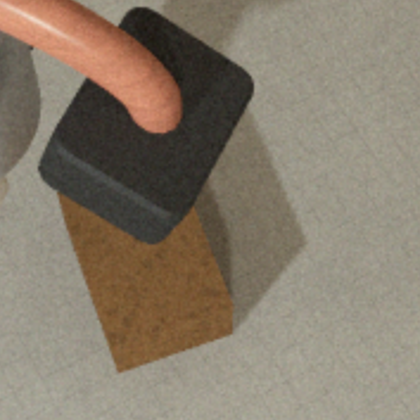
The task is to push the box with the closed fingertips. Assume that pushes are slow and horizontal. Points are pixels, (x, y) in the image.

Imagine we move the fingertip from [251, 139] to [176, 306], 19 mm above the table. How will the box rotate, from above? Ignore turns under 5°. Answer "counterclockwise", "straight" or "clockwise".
clockwise

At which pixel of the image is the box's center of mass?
[145, 264]

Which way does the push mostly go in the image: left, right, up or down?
down
